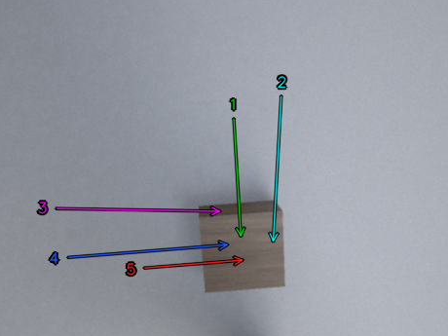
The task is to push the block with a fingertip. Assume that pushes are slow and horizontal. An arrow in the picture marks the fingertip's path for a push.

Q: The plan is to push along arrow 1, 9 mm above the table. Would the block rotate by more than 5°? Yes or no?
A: No
